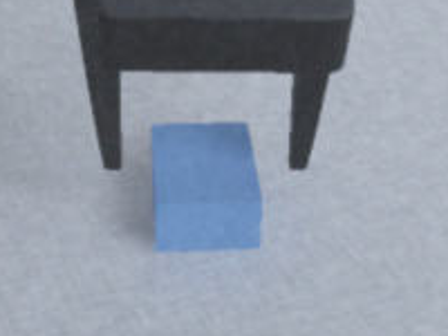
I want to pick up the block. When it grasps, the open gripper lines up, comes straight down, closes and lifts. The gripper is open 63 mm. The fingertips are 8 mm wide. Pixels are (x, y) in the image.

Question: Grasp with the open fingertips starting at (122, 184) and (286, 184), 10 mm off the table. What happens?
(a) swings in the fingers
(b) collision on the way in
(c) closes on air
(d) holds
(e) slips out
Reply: d
